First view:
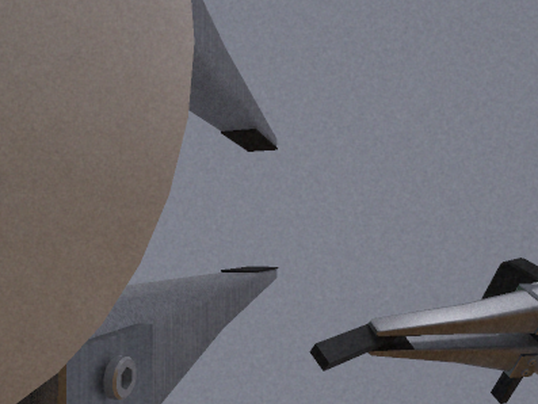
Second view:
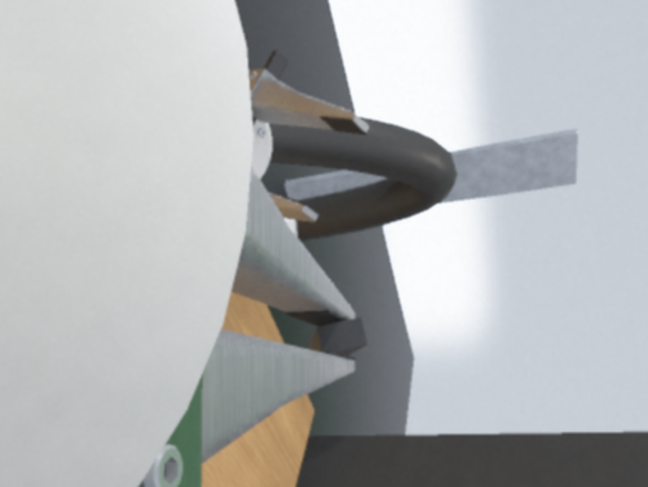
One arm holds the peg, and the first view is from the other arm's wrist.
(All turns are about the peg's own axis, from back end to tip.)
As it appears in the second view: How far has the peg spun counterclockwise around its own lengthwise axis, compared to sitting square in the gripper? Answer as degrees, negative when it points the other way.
13
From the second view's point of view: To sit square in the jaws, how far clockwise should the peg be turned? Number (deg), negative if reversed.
13
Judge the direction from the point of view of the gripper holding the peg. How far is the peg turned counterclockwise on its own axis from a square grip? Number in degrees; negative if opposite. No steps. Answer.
13
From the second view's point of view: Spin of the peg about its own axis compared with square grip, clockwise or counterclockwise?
counterclockwise
